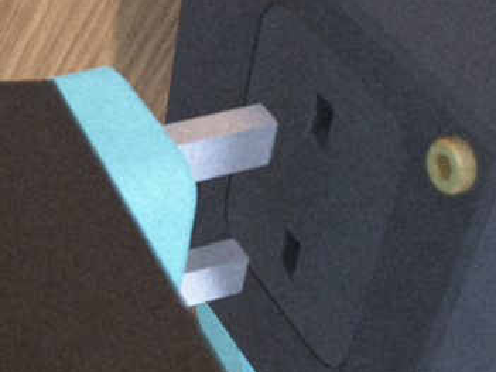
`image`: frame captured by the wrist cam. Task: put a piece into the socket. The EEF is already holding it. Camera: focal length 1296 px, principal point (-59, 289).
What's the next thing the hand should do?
It's lined up and straight, so push it straight in.
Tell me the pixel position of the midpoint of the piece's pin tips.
(253, 201)
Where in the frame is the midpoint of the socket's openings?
(302, 190)
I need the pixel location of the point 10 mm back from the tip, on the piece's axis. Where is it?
(183, 219)
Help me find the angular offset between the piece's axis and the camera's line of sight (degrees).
63
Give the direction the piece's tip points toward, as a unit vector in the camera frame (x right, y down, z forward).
[0.95, -0.23, 0.23]
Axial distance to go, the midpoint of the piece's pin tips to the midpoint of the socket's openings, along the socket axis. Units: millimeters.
7.1 mm
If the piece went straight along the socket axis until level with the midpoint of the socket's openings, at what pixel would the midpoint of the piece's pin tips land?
(302, 190)
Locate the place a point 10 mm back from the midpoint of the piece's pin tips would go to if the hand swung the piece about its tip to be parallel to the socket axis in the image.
(183, 219)
